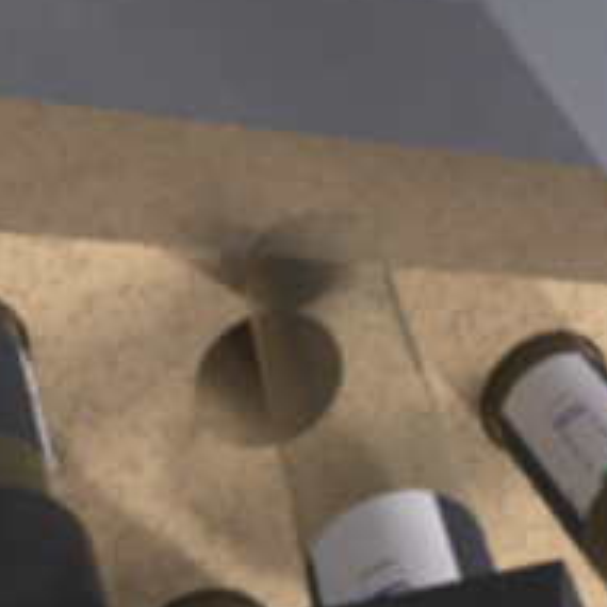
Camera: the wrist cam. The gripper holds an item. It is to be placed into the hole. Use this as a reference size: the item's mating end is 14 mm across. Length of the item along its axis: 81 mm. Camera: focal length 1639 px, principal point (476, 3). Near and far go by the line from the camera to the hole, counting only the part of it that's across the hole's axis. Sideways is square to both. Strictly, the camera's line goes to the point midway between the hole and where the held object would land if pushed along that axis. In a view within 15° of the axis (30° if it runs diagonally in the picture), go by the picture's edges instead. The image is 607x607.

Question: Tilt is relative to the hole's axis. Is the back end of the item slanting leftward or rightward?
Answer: It slants leftward.
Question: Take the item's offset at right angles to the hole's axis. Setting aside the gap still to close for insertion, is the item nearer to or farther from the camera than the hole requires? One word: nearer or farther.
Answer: nearer
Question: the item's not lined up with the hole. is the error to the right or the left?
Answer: to the right
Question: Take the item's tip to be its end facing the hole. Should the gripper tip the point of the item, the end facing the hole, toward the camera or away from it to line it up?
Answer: Away from it
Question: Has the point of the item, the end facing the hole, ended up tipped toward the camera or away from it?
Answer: Toward the camera
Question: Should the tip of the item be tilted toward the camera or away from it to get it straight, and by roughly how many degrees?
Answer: Away from the camera, 4°
